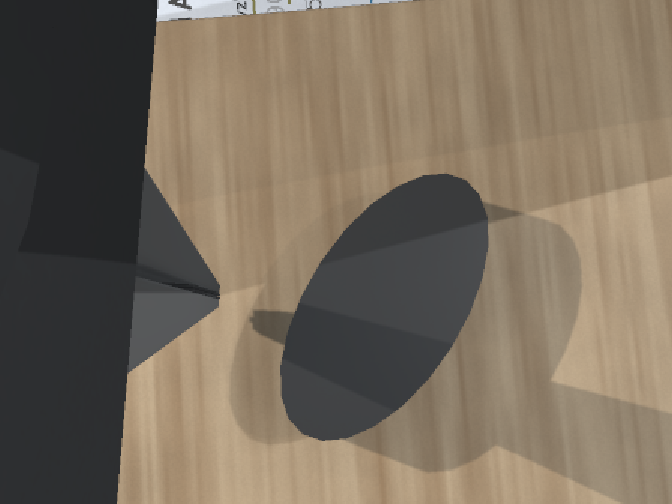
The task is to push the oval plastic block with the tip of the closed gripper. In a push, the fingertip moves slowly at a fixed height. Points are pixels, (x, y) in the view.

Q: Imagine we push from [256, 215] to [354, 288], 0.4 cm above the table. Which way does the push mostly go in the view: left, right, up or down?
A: right

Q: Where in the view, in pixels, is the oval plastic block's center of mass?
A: [381, 305]

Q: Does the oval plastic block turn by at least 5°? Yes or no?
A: No
